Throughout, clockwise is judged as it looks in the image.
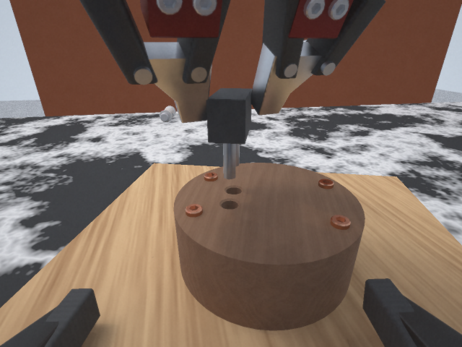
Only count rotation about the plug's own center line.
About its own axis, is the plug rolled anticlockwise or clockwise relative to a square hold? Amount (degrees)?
30° clockwise
